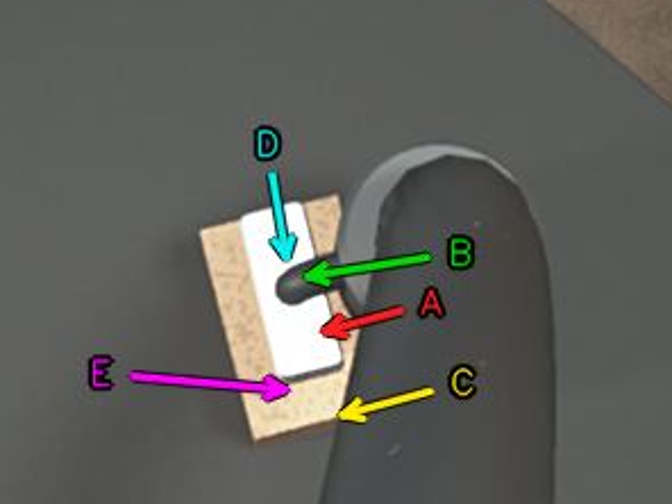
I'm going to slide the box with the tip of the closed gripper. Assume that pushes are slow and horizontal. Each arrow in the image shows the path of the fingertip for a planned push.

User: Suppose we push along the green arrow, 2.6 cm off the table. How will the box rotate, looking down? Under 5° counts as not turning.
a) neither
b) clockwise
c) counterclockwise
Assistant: c
